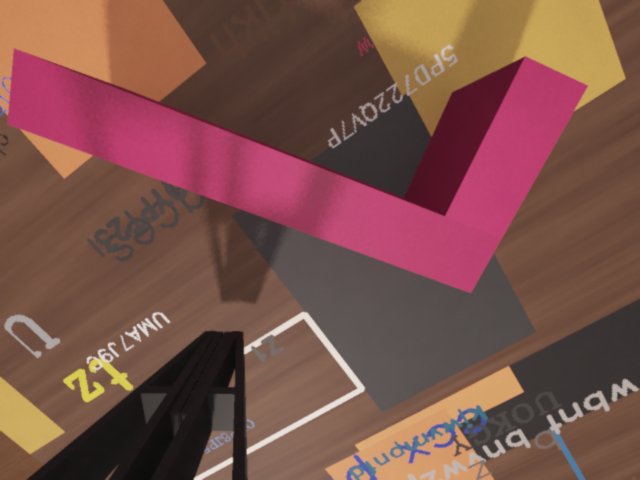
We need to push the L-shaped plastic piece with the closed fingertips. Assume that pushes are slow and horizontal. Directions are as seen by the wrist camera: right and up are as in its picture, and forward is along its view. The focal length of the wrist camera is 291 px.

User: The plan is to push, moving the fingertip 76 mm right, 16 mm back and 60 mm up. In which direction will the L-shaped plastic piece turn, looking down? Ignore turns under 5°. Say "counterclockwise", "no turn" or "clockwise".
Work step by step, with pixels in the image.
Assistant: The push goes from (225, 342) to (464, 158).
In the image, it goes mostly right.
The center of mass is at (324, 173).
The push's line passes below the center of mass.
Pushing right, below the center of mass, turns it counterclockwise.
Answer: counterclockwise

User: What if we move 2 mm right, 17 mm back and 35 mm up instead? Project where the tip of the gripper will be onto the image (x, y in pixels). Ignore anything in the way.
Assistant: (213, 243)
